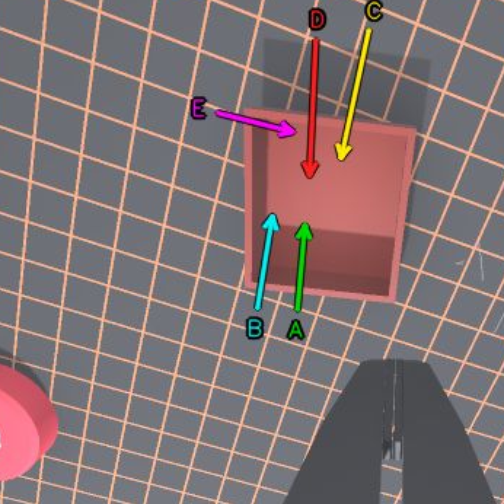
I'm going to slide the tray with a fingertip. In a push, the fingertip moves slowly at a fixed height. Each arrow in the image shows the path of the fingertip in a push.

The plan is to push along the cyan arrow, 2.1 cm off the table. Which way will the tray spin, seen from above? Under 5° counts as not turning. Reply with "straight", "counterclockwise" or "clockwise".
clockwise
